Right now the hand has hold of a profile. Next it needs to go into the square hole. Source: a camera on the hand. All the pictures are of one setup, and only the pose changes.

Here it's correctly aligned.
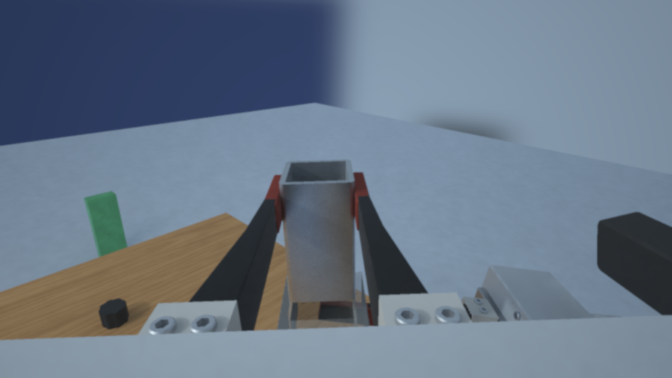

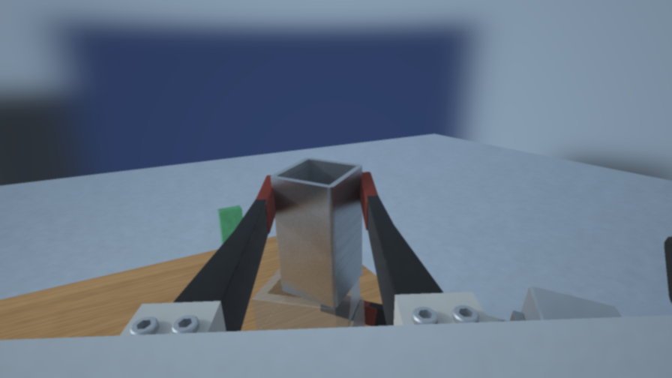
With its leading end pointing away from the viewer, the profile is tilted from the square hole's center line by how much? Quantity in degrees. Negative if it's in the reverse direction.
6
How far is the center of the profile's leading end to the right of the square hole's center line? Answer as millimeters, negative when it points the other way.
7
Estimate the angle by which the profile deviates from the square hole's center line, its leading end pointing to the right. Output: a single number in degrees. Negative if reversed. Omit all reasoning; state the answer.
-2
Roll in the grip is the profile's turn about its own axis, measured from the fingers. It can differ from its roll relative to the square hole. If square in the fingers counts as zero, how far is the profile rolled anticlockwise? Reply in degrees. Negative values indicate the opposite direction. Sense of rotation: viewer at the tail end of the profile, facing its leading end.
-29
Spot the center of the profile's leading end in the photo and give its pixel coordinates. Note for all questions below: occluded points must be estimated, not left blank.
[323, 281]

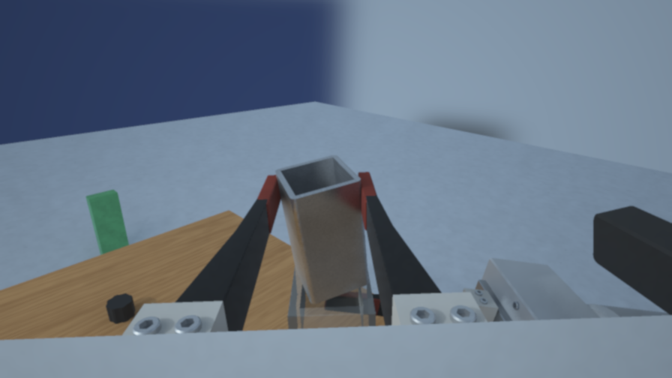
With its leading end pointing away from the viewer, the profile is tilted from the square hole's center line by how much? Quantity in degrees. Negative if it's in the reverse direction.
7
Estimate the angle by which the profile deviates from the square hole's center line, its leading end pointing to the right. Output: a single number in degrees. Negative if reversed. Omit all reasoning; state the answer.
5
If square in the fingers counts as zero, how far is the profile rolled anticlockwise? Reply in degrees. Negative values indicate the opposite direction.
20
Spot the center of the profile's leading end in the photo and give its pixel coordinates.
[330, 274]
